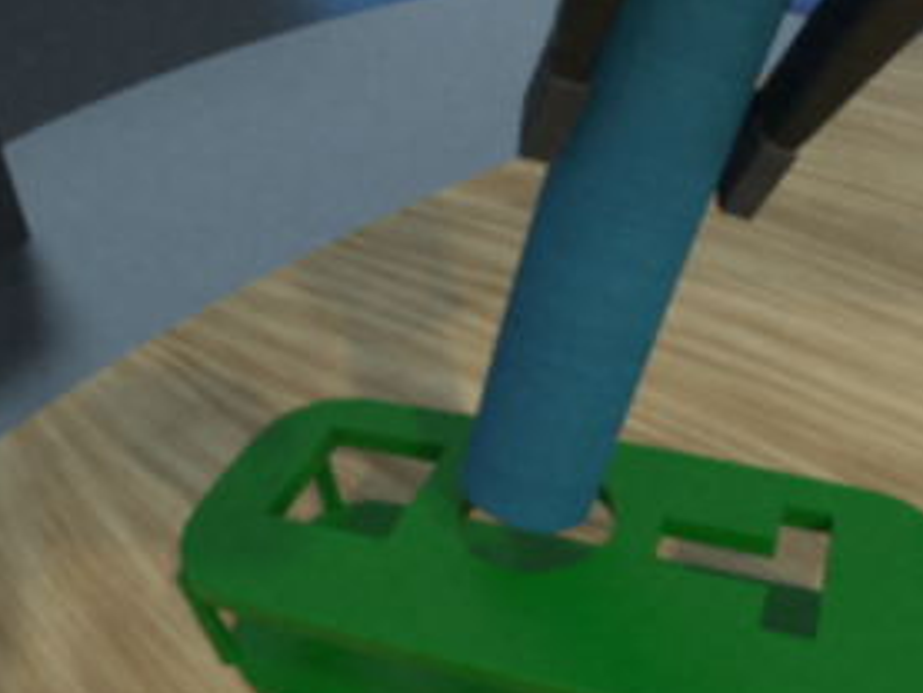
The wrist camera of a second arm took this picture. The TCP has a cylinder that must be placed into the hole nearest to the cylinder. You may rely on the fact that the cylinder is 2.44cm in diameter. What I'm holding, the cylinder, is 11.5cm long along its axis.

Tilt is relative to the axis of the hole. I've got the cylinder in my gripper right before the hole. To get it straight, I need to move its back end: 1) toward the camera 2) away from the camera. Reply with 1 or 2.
1
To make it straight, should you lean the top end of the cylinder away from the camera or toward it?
toward
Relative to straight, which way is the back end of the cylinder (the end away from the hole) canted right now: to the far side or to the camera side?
Far side
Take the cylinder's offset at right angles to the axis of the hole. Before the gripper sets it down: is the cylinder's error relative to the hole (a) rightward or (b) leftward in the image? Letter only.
b
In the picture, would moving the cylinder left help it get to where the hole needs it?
No
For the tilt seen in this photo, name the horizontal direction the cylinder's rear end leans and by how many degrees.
Right, 19°
